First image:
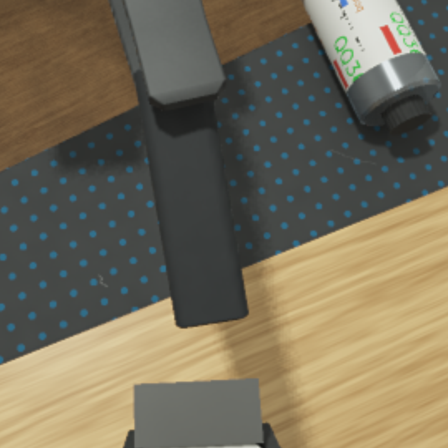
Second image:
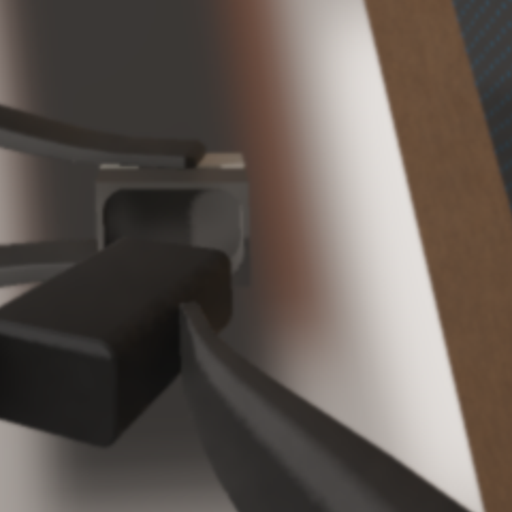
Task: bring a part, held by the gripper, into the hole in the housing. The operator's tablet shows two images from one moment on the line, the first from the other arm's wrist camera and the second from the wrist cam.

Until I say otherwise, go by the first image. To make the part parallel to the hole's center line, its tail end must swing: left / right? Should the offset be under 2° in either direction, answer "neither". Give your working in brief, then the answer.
Leading end at (210,311)
30 mm back along its center line: (187,173)
If it were straight, that would be at (203,180)
The difference has a component of 15.1 px left
At about 4.5 px/mm, that's 15.1 / 4.5 = 3.4 mm
Its tail end leans asin(3.4 / 30) = 7° that way, so its leading end points right
=> right
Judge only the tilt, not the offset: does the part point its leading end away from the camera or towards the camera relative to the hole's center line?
away
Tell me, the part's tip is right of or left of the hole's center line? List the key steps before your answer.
Leading end at (210,311), hole at (197,385)
Gap along the axis ≈ 15.1 mm
Pushed straight in, it lands at (214,384)
Its miss has a component of 17.4 px right
Scale that way ≈ 4.83 px/mm
Offset = 17.4 / 4.83 = 3.6 mm
=> right
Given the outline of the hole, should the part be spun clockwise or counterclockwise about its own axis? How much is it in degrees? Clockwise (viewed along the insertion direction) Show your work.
Across its leading end, its midline runs from (178,316) to (242,305)
Matched to the hole, that would run from (178,316) to (242,305)
So it's rolled about 0°
=> 0°
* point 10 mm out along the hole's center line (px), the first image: (194,335)
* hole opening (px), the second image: (172,234)
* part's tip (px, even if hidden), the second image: (172,280)
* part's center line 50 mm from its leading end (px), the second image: (45,376)
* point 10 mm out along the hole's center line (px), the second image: (171,252)
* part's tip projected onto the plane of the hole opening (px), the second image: (173,250)
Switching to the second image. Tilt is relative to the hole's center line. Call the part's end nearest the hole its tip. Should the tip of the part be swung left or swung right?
It should be swung left.
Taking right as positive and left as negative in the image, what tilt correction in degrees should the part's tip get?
-21°
